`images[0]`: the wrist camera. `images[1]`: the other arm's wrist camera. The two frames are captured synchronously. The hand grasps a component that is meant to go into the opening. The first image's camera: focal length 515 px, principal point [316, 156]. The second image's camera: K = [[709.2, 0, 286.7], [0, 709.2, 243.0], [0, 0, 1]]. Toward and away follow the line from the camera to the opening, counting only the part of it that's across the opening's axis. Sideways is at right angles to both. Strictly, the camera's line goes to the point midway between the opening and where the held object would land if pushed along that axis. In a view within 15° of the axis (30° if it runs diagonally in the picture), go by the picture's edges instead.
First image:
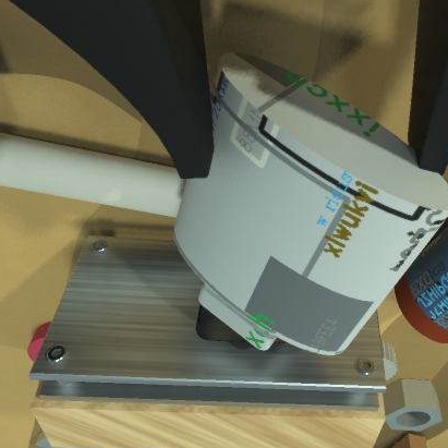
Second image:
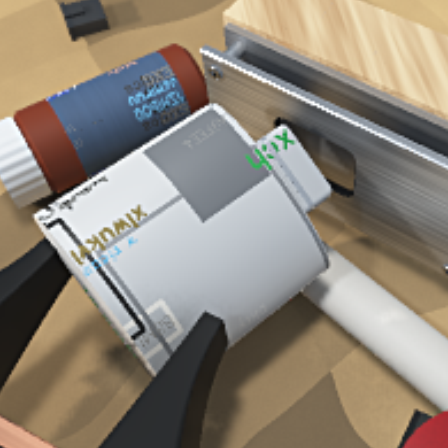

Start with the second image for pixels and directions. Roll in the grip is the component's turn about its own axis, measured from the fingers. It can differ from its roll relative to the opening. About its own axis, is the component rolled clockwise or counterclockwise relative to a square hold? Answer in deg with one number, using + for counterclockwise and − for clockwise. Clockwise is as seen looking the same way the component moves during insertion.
-31
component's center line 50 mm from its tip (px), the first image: [303, 188]

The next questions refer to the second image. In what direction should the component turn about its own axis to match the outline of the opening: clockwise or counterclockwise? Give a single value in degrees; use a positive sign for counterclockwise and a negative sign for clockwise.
31
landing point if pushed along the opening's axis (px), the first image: [246, 321]
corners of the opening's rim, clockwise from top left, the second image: [274, 115], [355, 154], [351, 199], [277, 161]
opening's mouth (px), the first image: [247, 308]
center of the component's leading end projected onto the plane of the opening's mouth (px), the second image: [314, 148]

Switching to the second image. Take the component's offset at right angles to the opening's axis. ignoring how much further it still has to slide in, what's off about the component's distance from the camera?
it's too close

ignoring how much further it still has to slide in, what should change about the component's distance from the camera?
make it farther
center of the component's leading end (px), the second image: [299, 165]
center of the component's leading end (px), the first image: [247, 306]
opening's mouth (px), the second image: [314, 158]
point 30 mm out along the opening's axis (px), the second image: [256, 226]
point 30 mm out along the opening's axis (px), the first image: [250, 243]
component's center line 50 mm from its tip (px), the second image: [161, 263]
